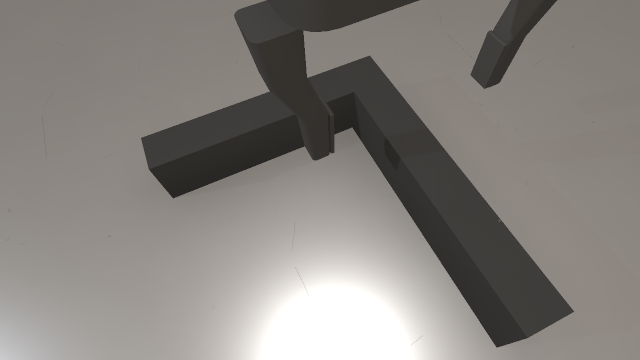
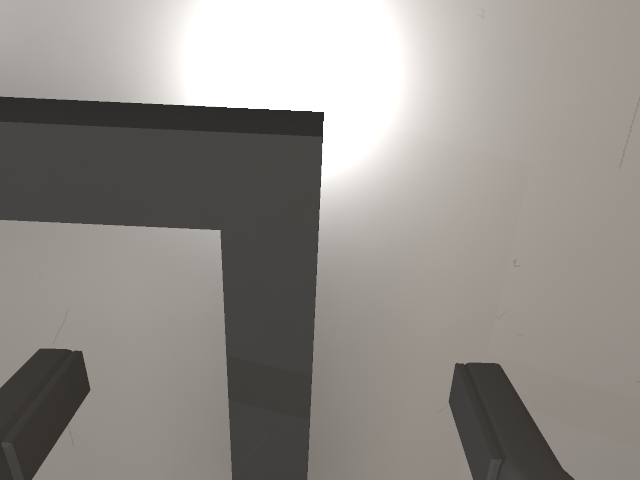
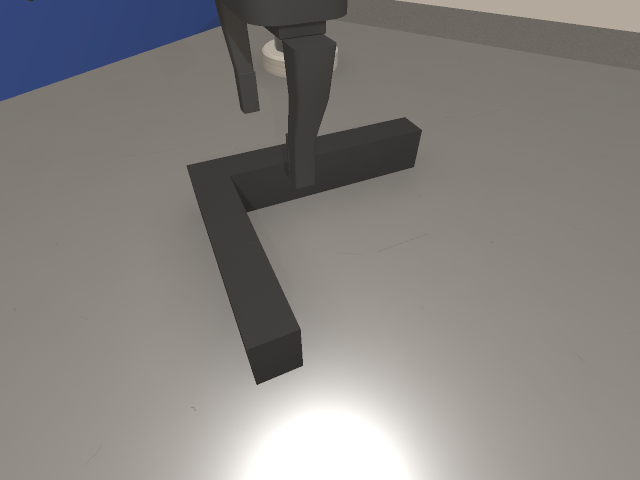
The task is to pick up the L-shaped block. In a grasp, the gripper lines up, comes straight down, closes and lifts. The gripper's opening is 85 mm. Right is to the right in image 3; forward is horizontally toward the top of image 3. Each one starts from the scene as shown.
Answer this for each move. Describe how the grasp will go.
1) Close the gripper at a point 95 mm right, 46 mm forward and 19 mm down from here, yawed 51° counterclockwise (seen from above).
It slips out as the fingers close.
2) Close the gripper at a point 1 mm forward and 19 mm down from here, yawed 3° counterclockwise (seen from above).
It's held firmly, and lifts cleanly.
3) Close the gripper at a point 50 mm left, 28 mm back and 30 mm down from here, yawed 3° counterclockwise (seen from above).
A finger hits the L-shaped block on the way in.
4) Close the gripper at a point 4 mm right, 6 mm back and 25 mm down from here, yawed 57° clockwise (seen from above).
A finger hits the L-shaped block on the way in.
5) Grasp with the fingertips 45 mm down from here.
A finger hits the table on the way in.
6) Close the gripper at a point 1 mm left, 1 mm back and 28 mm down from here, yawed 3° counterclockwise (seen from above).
It's held firmly, and lifts cleanly.
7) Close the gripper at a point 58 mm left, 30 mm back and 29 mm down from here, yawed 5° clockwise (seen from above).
The fingers miss it, and close on air.
